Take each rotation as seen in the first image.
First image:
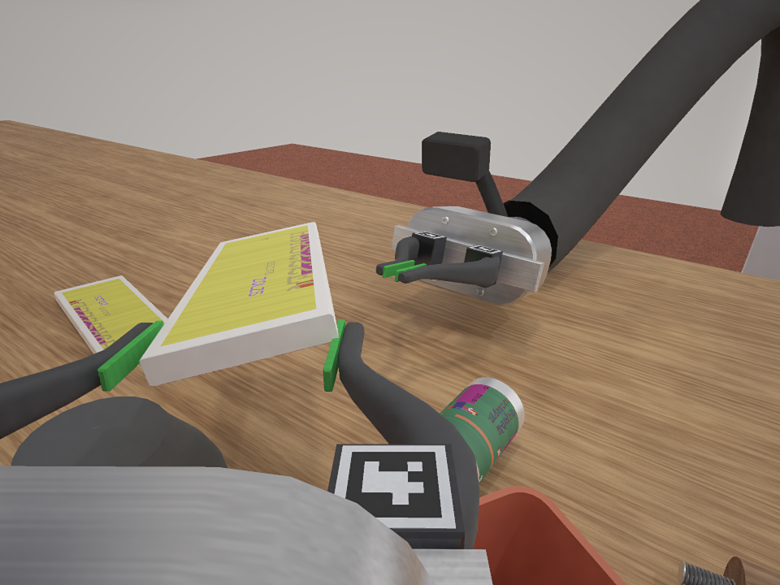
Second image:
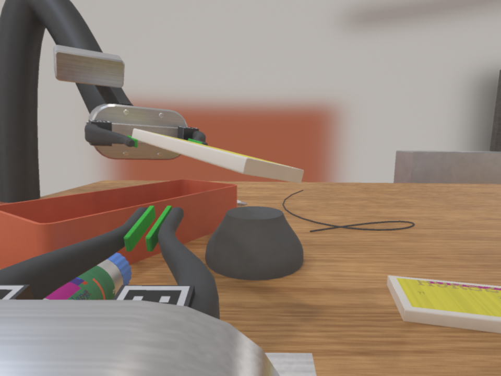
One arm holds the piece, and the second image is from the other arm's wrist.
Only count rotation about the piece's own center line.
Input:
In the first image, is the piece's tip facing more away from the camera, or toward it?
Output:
away
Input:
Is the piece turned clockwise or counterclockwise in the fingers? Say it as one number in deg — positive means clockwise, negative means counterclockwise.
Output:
-10
